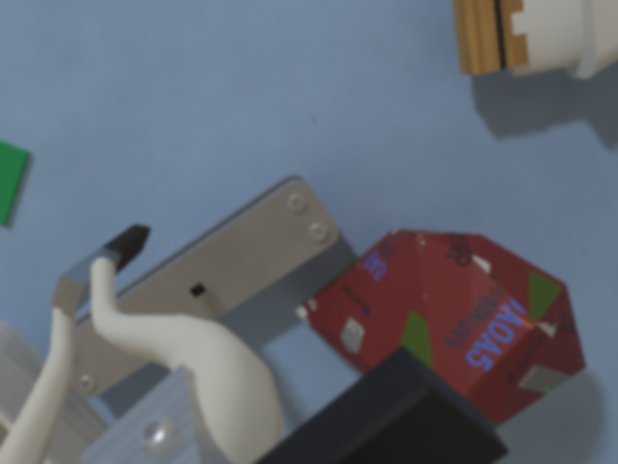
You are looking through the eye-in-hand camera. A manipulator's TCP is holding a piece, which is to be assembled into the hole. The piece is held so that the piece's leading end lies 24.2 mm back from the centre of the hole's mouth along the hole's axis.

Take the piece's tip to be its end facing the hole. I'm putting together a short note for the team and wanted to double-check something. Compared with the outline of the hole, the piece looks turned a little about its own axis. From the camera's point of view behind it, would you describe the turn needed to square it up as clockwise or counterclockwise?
Clockwise

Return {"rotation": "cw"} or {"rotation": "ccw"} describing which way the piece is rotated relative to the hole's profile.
{"rotation": "ccw"}

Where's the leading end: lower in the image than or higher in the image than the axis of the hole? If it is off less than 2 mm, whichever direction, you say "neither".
Higher

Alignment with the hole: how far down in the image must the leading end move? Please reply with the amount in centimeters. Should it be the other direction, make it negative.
2.3

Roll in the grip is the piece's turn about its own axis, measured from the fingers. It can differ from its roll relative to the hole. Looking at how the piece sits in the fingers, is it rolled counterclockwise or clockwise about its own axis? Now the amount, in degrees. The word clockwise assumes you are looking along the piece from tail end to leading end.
Unclear from this view: probably between 10.0 degrees clockwise and 31.0 degrees counterclockwise. A closer look or another angle would help.

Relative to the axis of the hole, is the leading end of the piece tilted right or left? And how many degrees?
7.2 degrees right

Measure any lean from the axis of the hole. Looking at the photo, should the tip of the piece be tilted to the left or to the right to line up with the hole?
To the left.

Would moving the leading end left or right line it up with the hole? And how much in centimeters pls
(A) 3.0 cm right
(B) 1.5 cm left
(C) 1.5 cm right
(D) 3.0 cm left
C

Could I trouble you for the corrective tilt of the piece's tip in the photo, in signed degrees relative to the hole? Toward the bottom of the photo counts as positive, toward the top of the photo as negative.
-2.8°

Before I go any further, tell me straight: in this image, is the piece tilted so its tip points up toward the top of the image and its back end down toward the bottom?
No

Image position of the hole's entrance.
(198, 290)

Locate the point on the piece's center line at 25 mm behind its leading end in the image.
(123, 249)

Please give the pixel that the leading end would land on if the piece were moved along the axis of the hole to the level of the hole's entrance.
(151, 214)

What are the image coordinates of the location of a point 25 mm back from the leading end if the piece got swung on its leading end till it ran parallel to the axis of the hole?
(136, 255)

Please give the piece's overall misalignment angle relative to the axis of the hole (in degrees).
7.7
